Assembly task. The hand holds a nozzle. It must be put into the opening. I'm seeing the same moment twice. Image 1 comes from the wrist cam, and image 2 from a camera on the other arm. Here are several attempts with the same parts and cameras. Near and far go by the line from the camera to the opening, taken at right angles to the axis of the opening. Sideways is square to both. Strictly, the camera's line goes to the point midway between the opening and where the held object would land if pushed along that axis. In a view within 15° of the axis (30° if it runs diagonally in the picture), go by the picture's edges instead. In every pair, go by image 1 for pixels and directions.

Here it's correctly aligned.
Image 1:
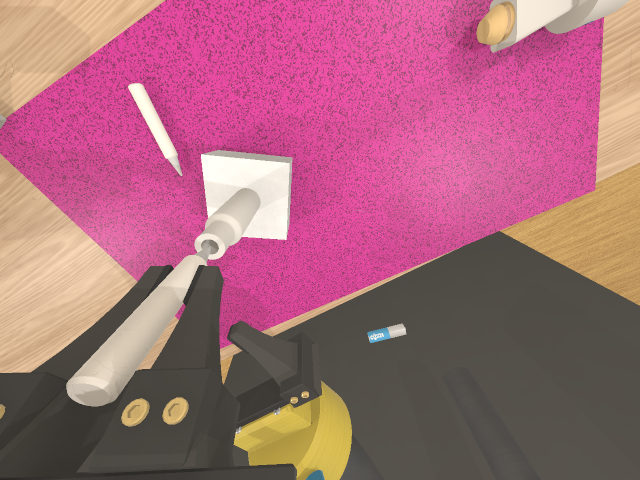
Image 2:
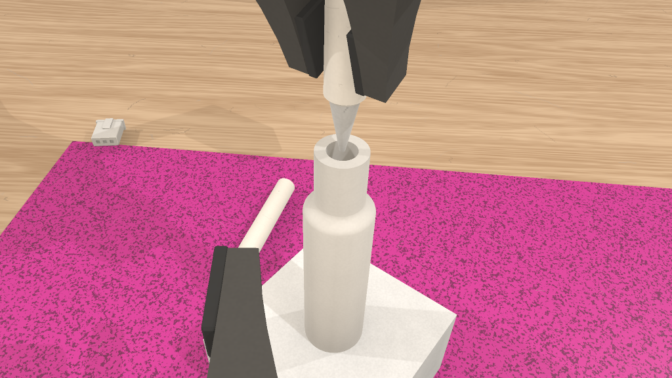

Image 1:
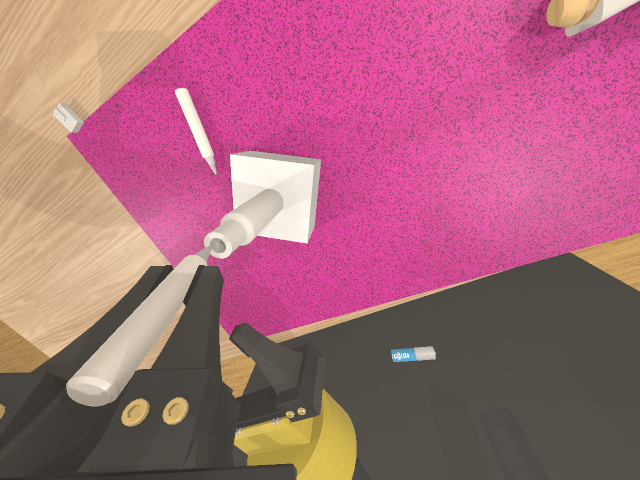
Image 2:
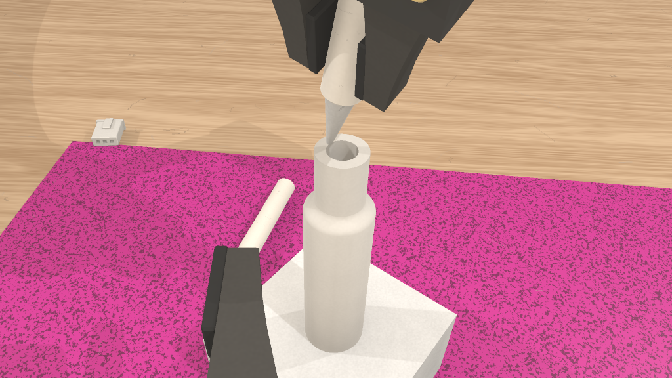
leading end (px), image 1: (209, 247)
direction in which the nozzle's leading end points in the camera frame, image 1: [-0.05, -0.44, 0.90]
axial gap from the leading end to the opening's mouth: 1.2 mm

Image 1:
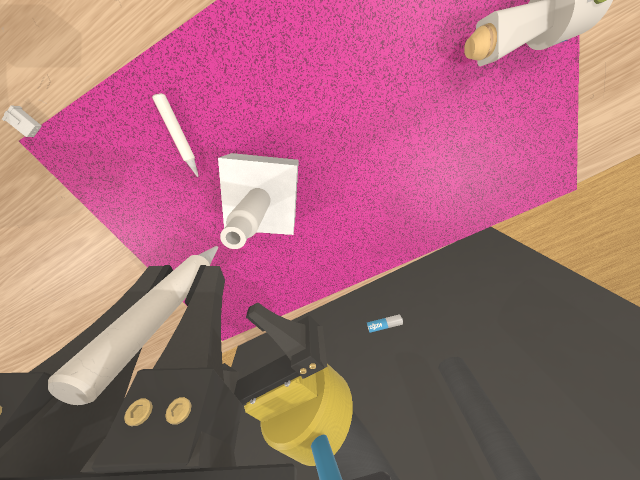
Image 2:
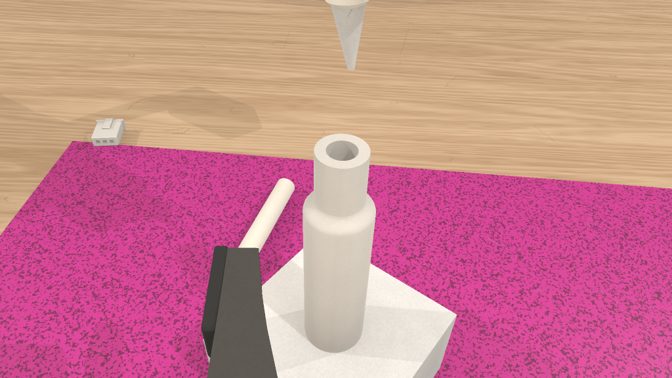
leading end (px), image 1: (216, 247)
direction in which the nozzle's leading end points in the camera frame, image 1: [0.06, -0.43, 0.90]
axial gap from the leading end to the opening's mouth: 21.3 mm

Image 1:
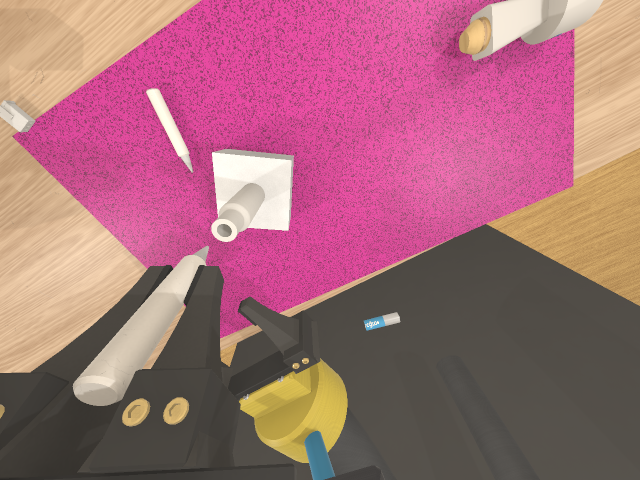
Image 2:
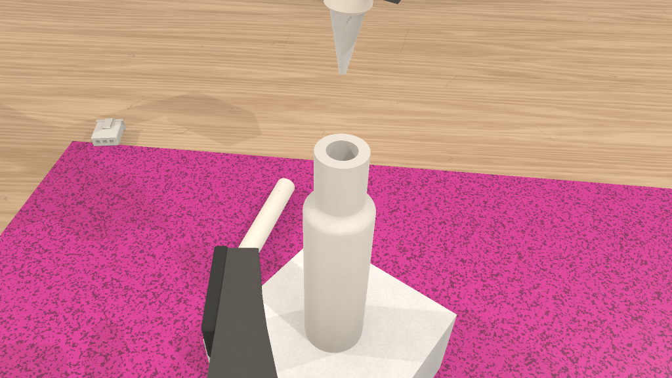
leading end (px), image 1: (207, 247)
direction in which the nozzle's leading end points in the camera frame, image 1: [-0.09, -0.44, 0.90]
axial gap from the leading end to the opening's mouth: 22.4 mm

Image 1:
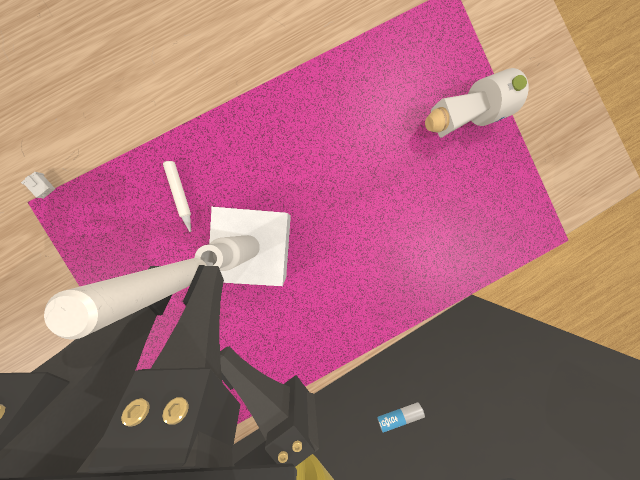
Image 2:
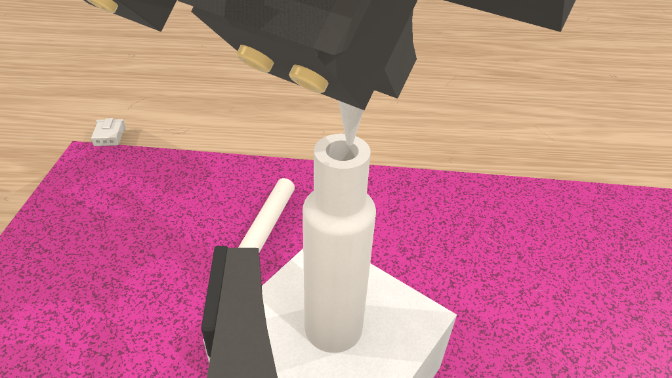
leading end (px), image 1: (211, 264)
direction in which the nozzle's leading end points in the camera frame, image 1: [-0.06, -0.04, 1.00]
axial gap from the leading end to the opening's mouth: 5.3 mm
